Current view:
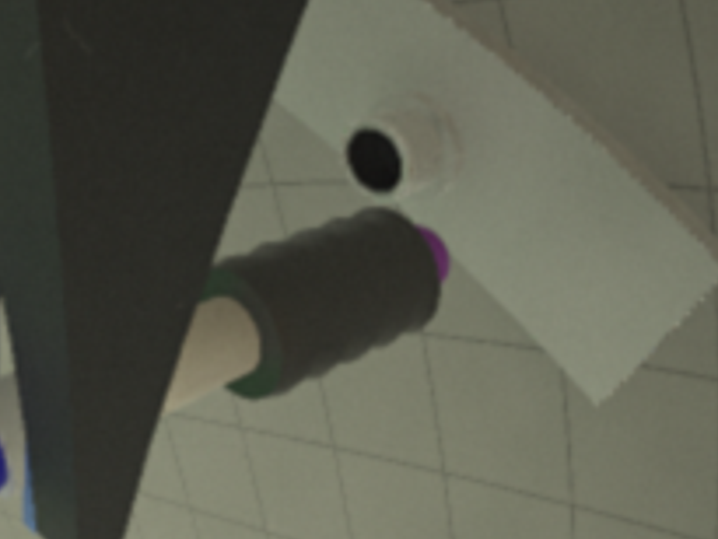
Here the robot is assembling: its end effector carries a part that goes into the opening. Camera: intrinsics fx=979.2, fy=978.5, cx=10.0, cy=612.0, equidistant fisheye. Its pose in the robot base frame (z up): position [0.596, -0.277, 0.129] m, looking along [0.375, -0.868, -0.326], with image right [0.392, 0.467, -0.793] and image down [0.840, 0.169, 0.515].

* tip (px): x=425, y=256
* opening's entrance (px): x=374, y=161
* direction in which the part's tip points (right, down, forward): [0.85, -0.45, 0.29]
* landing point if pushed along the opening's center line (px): x=465, y=234
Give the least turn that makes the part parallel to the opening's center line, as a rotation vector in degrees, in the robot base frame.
[-4, 4, 0]
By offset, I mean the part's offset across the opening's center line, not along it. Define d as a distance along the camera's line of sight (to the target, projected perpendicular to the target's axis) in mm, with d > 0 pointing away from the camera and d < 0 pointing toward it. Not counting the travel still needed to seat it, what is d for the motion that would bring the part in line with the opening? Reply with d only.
9
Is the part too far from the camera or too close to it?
Too close to the camera, by 9 mm.
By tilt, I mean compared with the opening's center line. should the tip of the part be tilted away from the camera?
yes
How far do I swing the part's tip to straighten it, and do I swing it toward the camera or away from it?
3.1°, away from the camera
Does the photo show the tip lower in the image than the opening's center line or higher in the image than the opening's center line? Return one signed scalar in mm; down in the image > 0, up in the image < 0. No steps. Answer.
14
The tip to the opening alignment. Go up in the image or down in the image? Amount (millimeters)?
up, 14 mm
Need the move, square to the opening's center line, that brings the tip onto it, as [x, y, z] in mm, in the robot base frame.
[-12.3, -11.6, 0.0]
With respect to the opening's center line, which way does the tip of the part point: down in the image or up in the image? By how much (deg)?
down, 4.3°
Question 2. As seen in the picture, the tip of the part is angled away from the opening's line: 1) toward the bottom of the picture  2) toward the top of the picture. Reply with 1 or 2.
1
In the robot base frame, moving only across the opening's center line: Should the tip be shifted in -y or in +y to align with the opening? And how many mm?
-y, 12 mm
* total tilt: 5.3°
